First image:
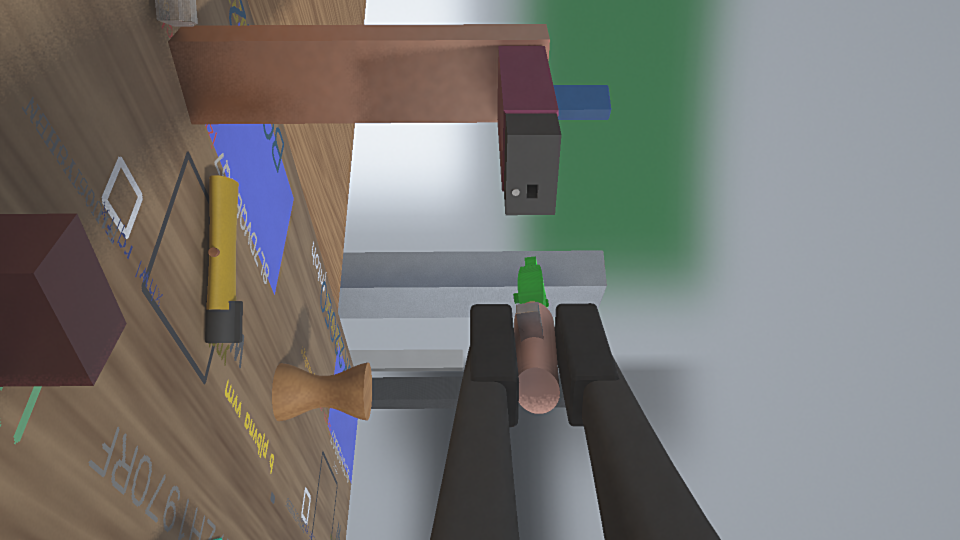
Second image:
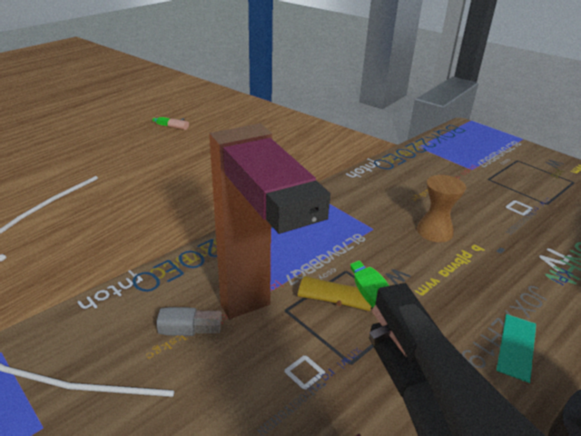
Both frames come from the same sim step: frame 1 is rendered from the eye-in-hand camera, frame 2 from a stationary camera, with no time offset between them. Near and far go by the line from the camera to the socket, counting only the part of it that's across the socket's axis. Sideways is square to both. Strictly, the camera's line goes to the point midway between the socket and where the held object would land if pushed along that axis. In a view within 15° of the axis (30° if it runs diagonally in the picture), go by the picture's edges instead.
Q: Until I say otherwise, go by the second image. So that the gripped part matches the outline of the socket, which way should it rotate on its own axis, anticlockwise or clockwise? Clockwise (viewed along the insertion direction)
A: Clockwise
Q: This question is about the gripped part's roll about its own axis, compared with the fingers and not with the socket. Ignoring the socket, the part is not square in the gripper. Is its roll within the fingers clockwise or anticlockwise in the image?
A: Anticlockwise
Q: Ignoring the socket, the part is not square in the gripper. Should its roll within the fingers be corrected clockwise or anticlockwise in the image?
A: Clockwise
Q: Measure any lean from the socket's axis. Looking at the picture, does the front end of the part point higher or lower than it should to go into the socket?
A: higher
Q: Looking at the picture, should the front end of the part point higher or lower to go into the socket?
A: lower
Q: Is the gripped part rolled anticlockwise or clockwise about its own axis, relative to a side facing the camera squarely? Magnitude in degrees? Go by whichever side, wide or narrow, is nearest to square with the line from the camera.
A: Can't tell exactly from this view: somewhere between 45° clockwise and 9° clockwise. I'd look again from closer, or from another side.
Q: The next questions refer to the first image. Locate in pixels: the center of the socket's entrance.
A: [532, 191]
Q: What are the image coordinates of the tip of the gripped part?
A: [531, 263]
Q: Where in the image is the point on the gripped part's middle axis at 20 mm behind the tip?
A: [533, 319]
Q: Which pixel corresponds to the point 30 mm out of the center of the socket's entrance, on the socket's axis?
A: [540, 261]
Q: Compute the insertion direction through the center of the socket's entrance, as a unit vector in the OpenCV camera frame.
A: [-0.01, -0.63, 0.78]
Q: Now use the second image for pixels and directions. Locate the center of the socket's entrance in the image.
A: [314, 210]
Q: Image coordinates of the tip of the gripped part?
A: [354, 264]
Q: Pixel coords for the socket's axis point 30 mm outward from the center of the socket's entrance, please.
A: [355, 250]
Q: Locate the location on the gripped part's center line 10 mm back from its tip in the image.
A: [368, 282]
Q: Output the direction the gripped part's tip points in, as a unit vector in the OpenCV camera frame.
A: [-0.41, -0.56, 0.72]
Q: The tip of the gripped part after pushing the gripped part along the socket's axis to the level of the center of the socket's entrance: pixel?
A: [308, 217]
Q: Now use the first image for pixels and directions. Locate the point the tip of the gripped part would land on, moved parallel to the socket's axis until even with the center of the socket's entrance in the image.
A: [522, 183]
